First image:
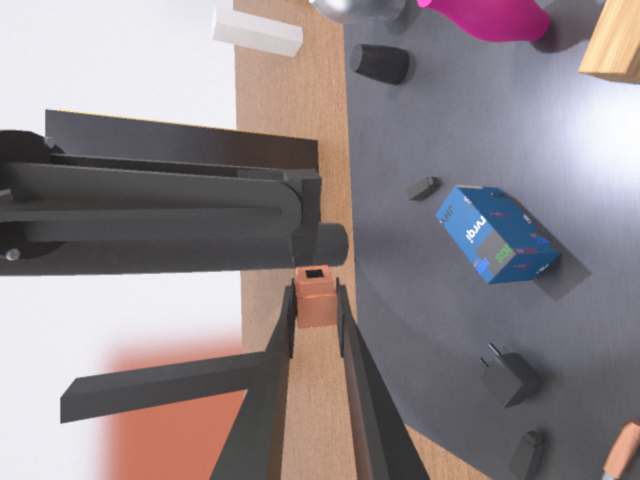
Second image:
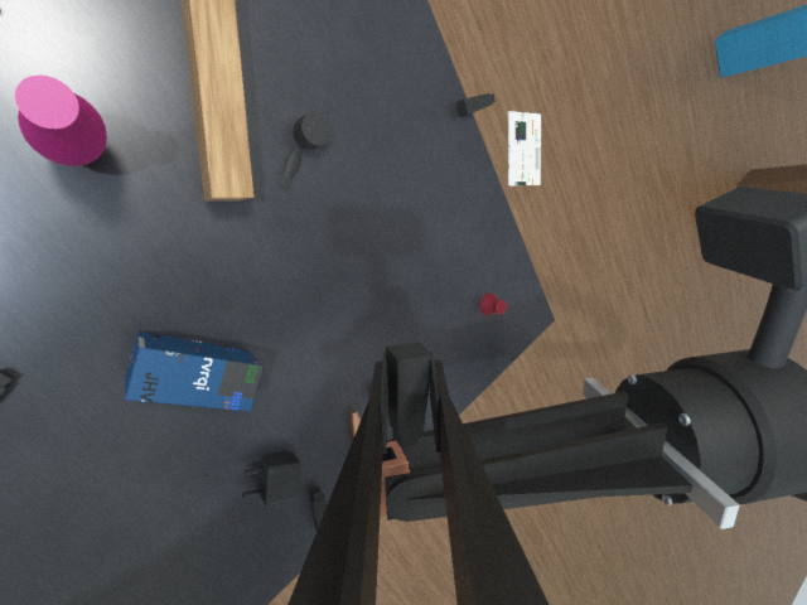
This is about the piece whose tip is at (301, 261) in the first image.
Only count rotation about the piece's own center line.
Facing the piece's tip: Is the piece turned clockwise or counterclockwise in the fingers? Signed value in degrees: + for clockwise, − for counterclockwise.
+22.0
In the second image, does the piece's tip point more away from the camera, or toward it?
away
